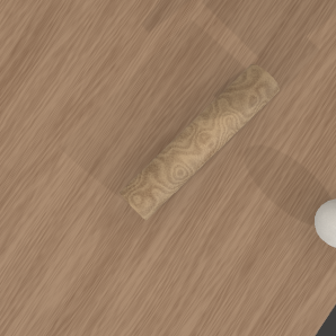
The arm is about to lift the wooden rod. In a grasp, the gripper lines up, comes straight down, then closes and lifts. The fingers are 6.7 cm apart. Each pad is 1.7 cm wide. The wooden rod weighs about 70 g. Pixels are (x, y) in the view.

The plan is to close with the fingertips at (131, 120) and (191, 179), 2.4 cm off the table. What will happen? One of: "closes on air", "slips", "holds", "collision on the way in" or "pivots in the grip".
slips
